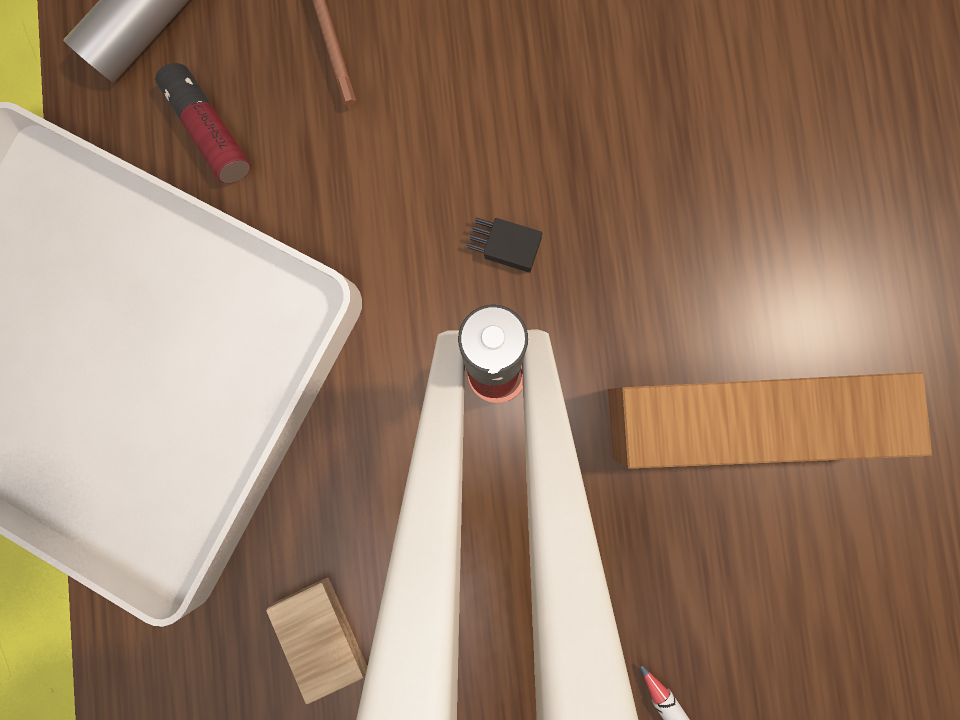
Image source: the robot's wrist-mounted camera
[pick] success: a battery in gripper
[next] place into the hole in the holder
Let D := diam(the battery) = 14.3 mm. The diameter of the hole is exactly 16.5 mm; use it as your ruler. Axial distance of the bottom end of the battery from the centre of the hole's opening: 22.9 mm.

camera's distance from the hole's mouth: 18.6 cm
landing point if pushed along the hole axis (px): (496,376)
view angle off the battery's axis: 8°
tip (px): (493,373)
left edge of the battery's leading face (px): (468,373)
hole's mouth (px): (497,373)
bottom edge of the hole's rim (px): (497,398)
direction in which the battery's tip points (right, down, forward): [0.02, 0.17, 0.99]

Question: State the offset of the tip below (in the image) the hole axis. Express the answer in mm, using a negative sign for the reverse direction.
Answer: 1
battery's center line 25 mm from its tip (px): (493,359)
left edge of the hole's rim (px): (472,373)
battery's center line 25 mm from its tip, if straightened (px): (488,369)

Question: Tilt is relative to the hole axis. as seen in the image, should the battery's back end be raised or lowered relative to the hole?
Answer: it should be lowered.
